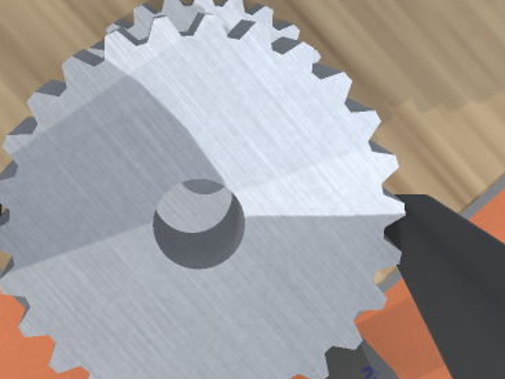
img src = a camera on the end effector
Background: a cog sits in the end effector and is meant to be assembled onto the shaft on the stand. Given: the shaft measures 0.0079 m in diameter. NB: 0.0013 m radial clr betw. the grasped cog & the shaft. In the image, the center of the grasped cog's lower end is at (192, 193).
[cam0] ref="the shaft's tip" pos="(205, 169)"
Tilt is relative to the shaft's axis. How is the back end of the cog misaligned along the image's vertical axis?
Tilted up

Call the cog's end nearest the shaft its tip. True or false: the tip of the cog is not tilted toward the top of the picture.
True

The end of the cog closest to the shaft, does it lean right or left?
It leans left.

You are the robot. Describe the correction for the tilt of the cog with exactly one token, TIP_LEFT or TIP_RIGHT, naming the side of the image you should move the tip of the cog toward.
TIP_RIGHT

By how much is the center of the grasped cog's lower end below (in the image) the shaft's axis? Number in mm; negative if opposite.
2

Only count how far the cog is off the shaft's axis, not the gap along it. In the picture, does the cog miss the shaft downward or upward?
It misses downward in the picture.
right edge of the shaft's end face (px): (221, 169)
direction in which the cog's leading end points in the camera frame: [-0.06, -0.12, 0.99]

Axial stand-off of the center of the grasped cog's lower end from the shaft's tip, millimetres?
Can't tell exactly from nearly end-on: about 0 to 13 mm. A side view would help.
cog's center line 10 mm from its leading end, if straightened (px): (192, 212)
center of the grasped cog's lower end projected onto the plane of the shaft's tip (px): (192, 185)
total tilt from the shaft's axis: 3°
